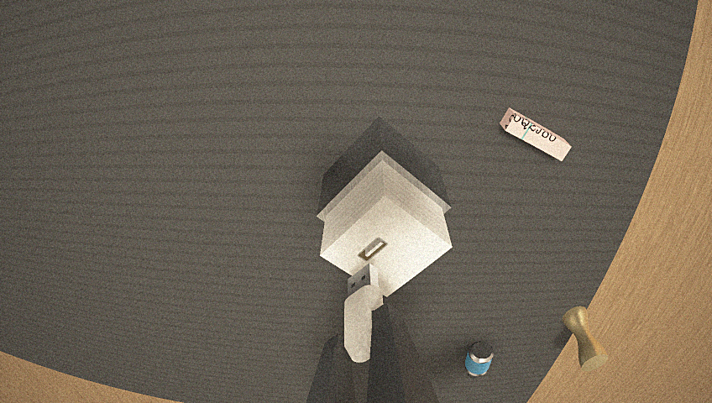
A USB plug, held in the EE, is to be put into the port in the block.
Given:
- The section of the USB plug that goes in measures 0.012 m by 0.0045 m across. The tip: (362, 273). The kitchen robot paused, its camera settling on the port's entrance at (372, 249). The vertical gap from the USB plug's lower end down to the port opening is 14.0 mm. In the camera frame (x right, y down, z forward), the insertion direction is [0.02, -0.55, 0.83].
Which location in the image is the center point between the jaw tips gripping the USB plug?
(360, 325)
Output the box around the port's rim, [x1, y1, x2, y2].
[358, 237, 386, 260]
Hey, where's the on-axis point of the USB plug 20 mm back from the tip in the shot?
(363, 313)
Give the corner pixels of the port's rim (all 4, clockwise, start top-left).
(358, 255), (378, 237), (386, 244), (366, 260)
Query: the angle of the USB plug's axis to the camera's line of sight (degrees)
45
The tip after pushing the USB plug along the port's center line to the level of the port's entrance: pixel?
(362, 250)
